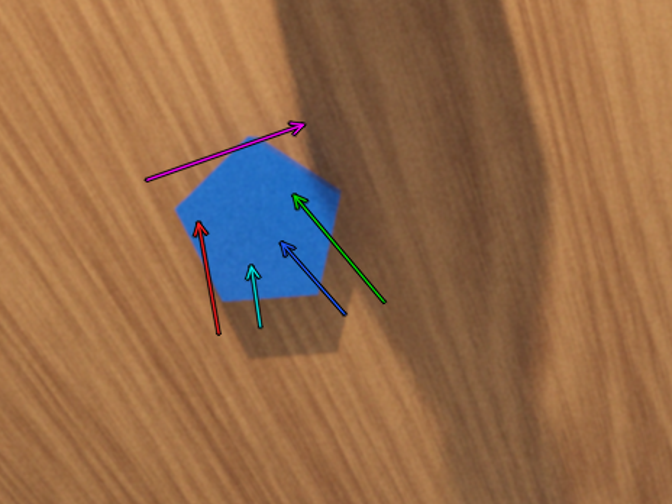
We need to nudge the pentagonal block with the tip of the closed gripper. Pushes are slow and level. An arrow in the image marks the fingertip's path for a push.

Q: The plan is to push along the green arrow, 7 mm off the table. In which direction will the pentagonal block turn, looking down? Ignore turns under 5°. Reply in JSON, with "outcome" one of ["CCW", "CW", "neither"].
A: {"outcome": "CCW"}
